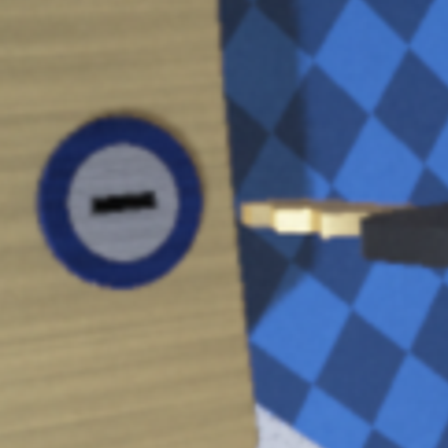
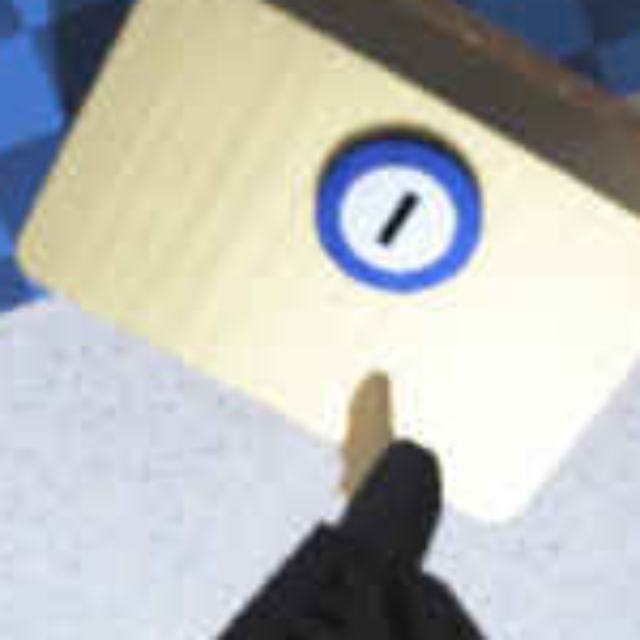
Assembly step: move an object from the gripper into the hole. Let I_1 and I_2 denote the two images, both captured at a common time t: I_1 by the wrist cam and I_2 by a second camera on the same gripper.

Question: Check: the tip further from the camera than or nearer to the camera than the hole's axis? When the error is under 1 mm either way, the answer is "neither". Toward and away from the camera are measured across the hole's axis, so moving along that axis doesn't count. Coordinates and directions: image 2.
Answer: neither
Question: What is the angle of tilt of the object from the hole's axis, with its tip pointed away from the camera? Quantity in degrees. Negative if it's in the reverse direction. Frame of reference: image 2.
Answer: 9
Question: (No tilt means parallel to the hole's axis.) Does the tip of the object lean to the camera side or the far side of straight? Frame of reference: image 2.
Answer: It leans to the far side, by 9°.
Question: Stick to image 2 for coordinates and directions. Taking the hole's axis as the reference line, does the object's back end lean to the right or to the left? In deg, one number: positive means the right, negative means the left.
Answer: 5
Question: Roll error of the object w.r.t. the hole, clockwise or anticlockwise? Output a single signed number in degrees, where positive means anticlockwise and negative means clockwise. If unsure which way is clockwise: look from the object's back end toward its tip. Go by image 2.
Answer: 0
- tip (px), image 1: [253, 212]
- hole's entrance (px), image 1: [123, 202]
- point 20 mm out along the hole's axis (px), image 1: [176, 206]
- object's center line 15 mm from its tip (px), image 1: [347, 218]
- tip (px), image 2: [362, 392]
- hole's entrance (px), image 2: [397, 219]
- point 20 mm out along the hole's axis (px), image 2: [382, 292]
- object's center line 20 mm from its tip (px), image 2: [365, 479]
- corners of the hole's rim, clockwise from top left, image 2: [407, 188], [422, 197], [388, 249], [372, 241]
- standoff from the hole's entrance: 42.1 mm
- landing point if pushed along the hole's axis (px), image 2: [398, 219]
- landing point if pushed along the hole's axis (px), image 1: [124, 203]
